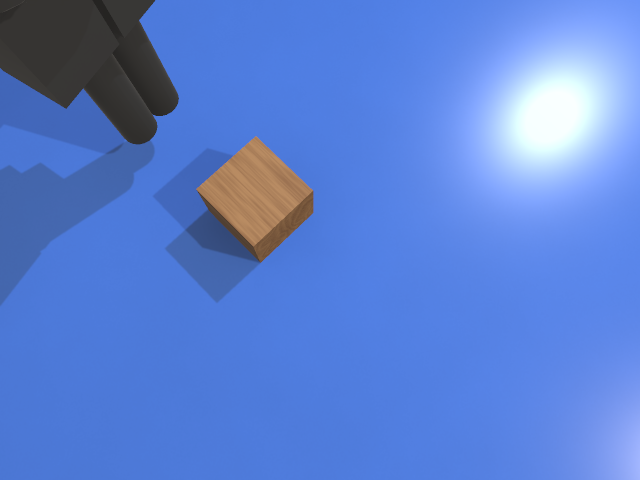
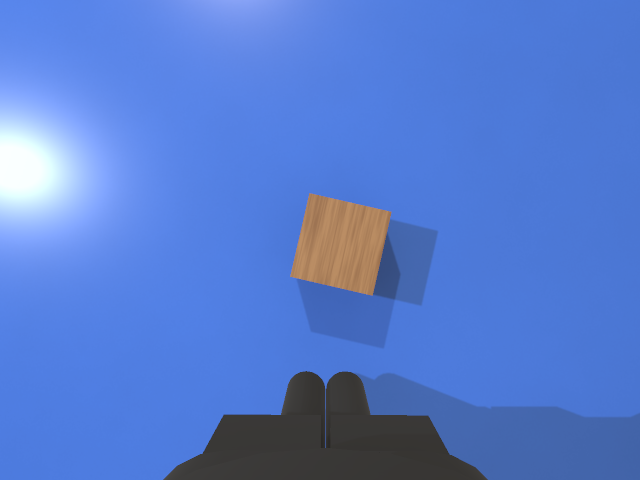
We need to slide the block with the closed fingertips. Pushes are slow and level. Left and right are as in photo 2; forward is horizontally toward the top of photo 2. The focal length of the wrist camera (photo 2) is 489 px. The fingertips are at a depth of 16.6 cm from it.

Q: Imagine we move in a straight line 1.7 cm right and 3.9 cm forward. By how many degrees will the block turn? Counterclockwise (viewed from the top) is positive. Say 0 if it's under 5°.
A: 26

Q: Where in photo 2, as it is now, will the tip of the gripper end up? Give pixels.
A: (374, 275)

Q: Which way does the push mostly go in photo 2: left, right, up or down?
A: up

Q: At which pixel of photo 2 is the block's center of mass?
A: (339, 244)
